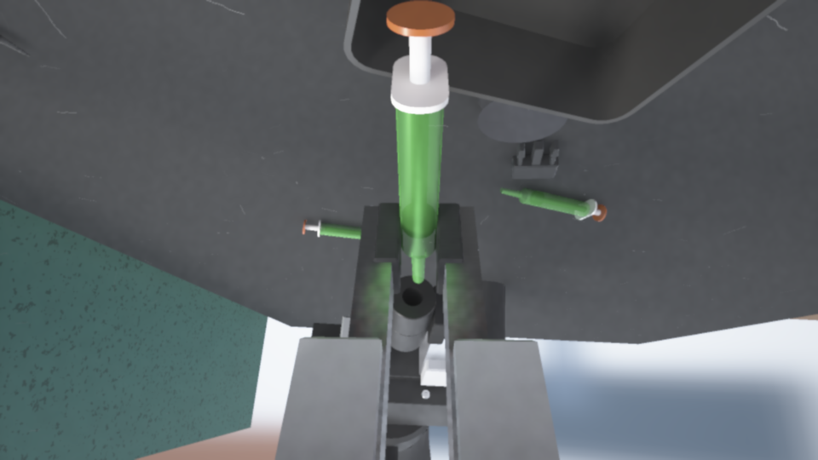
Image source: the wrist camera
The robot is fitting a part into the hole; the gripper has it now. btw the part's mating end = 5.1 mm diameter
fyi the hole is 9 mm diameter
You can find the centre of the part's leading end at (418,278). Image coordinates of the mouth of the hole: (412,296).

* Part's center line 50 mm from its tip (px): (419,182)
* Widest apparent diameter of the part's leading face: 11 px
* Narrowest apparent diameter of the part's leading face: 9 px
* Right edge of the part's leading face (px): (423,279)

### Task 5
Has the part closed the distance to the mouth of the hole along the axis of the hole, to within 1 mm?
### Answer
No
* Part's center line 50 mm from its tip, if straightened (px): (436,197)
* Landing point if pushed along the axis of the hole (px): (413,299)
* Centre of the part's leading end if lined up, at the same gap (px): (417,275)

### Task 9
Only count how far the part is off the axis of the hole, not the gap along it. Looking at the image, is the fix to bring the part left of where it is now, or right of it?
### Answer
The fix is to bring it left.

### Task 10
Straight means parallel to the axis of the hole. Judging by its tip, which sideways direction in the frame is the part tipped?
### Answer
Right

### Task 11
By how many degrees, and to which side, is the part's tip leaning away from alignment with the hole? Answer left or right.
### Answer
7 degrees, right

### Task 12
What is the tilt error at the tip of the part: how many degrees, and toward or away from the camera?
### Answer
5° toward the camera

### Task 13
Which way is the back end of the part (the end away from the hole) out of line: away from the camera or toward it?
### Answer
Away from the camera

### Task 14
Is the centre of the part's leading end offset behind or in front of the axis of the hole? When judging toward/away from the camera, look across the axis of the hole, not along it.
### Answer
In front
